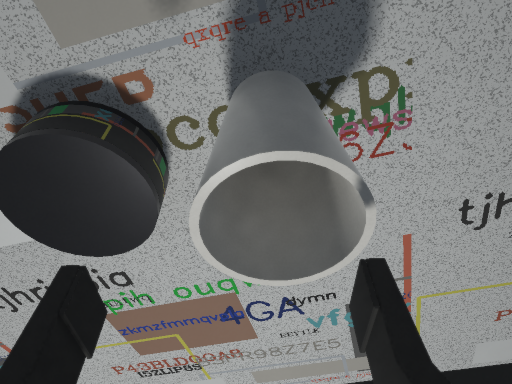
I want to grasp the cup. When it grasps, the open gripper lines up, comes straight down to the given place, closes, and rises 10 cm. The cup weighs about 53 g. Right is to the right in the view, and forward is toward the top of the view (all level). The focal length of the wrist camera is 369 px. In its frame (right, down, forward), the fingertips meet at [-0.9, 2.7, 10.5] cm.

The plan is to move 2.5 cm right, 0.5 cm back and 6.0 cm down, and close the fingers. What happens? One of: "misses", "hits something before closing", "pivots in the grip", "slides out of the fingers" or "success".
hits something before closing
